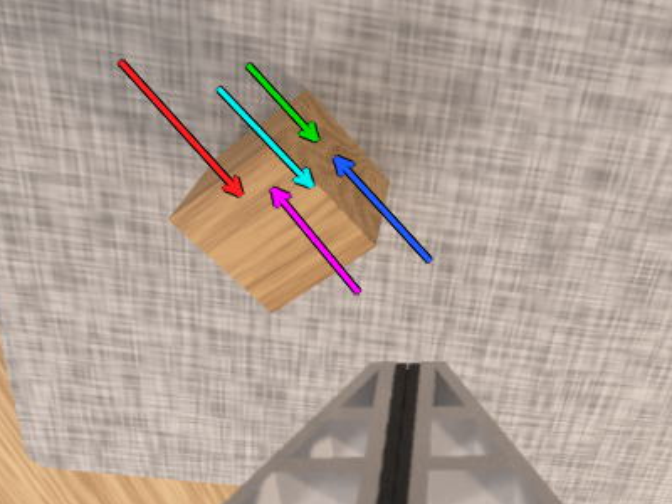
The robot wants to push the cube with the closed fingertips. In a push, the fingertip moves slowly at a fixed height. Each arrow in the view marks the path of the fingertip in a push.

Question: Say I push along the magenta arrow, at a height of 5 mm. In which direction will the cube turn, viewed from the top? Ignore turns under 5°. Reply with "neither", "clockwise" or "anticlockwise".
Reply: clockwise

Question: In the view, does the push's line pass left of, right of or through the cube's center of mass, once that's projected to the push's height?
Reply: Left of it

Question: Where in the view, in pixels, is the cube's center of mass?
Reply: (290, 198)

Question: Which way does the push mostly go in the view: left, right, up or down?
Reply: up
